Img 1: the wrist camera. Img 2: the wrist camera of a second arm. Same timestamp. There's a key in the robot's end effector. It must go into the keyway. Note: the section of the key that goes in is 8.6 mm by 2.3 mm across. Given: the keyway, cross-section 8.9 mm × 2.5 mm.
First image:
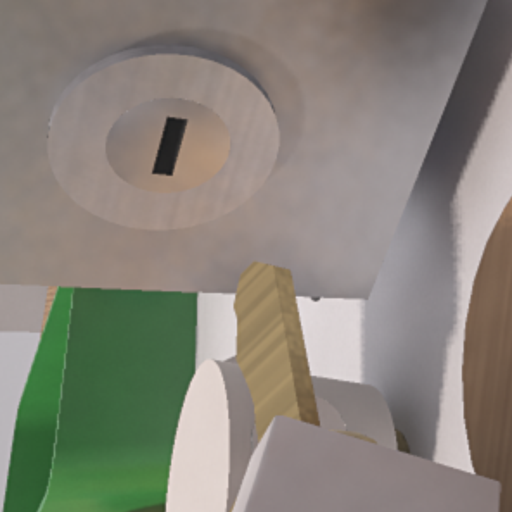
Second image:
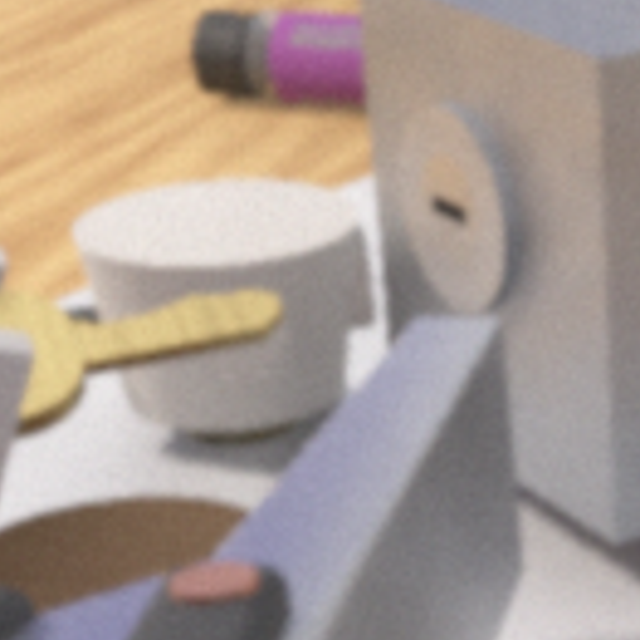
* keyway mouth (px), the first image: [169, 146]
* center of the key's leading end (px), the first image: [255, 269]
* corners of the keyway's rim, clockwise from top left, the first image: [166, 116], [188, 119], [172, 175], [151, 173]
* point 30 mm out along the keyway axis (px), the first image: [183, 299]
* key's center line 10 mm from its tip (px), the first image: [267, 342]
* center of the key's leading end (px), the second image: [279, 307]
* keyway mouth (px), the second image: [449, 210]
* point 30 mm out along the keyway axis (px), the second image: [227, 255]
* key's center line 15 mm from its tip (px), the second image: [154, 332]
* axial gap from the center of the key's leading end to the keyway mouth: 24 mm
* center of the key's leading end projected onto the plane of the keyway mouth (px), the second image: [452, 269]
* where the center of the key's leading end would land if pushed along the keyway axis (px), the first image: [234, 156]
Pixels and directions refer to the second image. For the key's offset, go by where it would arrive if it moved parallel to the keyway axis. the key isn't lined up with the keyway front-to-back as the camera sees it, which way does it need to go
forward, toward the camera
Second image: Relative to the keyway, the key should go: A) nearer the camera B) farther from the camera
A
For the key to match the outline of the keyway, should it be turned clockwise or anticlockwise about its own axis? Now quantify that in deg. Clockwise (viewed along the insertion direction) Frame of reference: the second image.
18° anticlockwise
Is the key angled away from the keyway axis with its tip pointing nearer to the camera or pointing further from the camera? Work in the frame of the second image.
nearer
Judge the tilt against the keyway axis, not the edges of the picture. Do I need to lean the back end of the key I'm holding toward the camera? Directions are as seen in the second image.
Yes.
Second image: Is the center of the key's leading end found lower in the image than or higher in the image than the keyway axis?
lower
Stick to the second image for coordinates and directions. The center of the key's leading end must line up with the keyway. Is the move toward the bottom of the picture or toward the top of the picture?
up
